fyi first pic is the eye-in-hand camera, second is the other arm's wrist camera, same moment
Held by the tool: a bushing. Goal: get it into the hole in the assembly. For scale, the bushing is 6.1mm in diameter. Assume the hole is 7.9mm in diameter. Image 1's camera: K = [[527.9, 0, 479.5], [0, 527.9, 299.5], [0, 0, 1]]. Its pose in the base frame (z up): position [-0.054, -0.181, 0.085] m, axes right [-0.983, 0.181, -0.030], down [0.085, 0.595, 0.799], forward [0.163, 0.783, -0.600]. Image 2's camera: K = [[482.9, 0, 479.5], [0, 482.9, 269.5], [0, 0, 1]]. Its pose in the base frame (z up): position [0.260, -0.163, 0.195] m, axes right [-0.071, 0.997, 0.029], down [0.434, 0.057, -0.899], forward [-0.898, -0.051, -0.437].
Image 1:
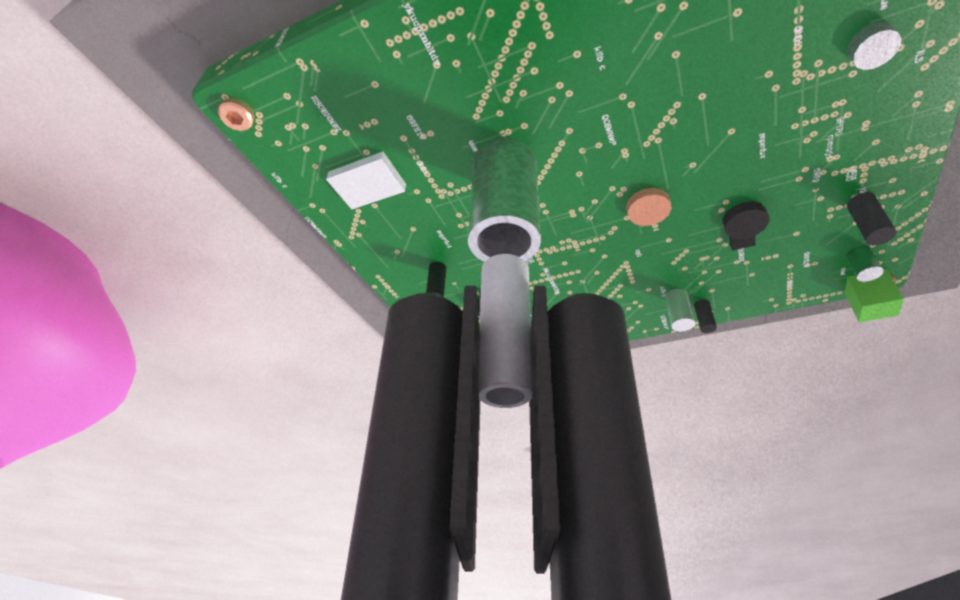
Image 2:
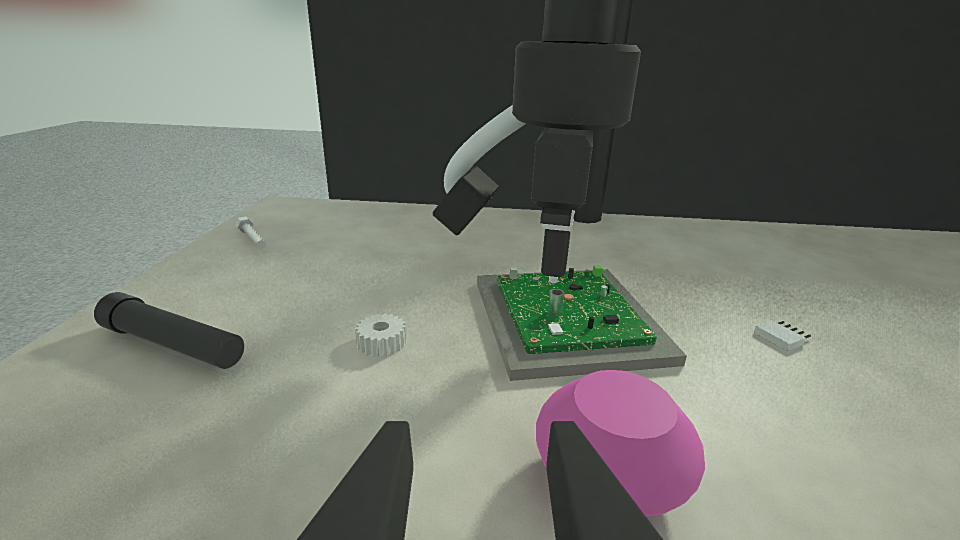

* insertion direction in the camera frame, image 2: [-0.03, 0.90, 0.44]

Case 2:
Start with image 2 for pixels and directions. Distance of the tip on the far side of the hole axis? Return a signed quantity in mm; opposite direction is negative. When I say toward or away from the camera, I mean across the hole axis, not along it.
0
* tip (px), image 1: [505, 269]
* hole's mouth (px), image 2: [557, 292]
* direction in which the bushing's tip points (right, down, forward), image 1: [0.03, -0.80, 0.60]
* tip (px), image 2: [553, 281]
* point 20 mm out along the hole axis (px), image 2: [559, 266]
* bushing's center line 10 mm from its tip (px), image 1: [505, 334]
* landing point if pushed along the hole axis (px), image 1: [505, 224]

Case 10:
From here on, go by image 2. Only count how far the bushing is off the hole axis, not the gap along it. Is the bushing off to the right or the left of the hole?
It's off to the left.

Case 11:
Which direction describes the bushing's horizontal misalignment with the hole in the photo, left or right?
Left
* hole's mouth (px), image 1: [504, 242]
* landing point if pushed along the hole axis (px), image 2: [551, 291]
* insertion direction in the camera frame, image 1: [0.03, -0.80, 0.60]

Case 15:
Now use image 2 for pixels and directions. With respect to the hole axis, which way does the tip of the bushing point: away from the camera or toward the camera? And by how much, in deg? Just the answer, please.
0°

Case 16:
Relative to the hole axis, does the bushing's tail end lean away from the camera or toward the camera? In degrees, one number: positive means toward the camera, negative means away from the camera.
0
